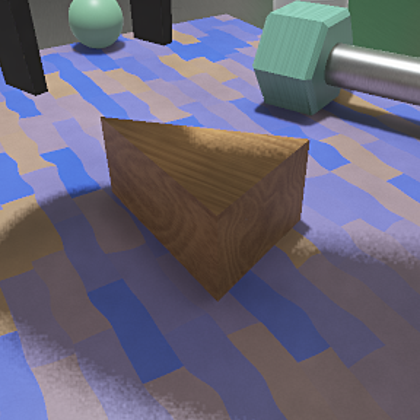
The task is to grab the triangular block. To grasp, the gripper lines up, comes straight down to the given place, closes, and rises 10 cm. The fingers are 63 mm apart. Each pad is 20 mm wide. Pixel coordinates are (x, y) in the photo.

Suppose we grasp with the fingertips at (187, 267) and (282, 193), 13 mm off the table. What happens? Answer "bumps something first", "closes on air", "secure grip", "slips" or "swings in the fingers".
bumps something first
